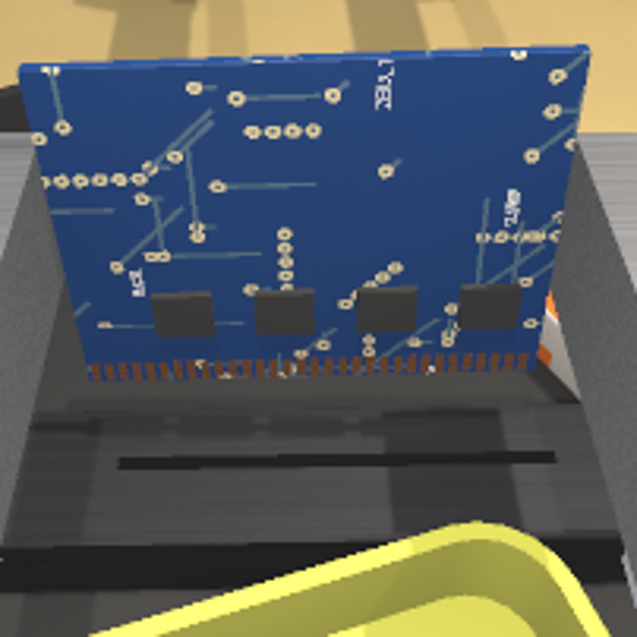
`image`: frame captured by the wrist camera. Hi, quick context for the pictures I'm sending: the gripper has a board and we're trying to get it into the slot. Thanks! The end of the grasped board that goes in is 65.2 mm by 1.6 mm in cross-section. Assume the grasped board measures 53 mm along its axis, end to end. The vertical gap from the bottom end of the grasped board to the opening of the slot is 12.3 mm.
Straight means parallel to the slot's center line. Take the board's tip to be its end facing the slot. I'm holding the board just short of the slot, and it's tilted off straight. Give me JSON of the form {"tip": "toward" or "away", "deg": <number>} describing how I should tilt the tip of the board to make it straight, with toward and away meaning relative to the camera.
{"tip": "away", "deg": 2}

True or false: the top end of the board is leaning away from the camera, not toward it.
True

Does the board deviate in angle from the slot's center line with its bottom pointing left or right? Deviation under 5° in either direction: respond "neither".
neither

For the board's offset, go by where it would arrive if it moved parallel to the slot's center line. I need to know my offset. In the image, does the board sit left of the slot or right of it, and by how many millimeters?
Left of it, 5 mm

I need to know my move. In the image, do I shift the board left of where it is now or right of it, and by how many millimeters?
Right of it, 5 mm

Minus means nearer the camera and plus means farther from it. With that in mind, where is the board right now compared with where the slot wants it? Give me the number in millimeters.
+6 mm

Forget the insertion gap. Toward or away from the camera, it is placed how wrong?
Too far away from the camera

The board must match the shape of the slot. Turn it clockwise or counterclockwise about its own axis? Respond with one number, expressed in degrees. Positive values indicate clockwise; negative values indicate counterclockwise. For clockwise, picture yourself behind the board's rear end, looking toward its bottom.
-1

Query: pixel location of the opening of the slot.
[337, 460]

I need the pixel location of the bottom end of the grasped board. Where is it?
[311, 372]

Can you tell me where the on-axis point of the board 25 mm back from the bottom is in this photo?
[307, 244]

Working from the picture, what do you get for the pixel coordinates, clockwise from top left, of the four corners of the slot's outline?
[122, 457], [550, 450], [554, 463], [120, 470]

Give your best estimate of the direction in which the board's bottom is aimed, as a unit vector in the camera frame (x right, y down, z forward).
[0.04, 0.78, 0.62]

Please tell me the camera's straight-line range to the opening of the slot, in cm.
15.4 cm

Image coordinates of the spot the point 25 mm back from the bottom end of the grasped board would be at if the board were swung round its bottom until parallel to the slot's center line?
[314, 248]

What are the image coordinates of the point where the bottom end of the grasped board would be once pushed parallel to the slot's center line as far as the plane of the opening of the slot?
[309, 424]
